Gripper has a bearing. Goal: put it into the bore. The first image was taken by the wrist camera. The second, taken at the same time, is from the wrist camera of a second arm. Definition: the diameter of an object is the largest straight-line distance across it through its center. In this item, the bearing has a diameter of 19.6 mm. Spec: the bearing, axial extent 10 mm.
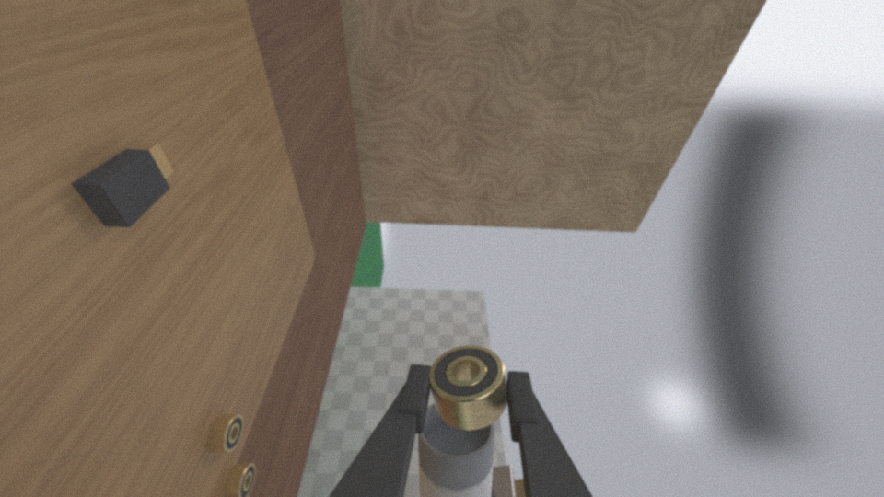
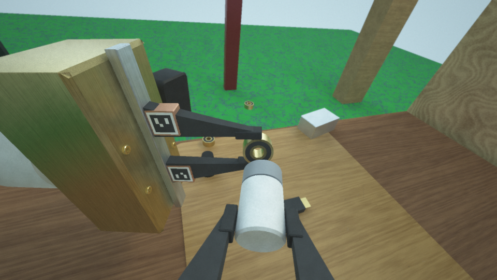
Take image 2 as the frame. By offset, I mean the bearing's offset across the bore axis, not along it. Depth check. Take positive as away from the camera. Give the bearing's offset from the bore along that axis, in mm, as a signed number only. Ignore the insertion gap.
-3.8

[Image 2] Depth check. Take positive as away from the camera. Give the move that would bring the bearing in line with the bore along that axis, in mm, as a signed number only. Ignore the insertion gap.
+3.8

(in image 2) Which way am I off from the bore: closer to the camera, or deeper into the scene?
Closer to the camera.

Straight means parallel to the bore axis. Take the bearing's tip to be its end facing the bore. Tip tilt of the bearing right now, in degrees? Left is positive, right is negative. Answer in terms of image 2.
-6°

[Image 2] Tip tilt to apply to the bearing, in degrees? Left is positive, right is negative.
+6°

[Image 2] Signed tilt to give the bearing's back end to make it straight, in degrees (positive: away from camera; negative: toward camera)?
-10°

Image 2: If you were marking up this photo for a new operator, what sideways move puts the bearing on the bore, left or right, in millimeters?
Right, 3.3 mm
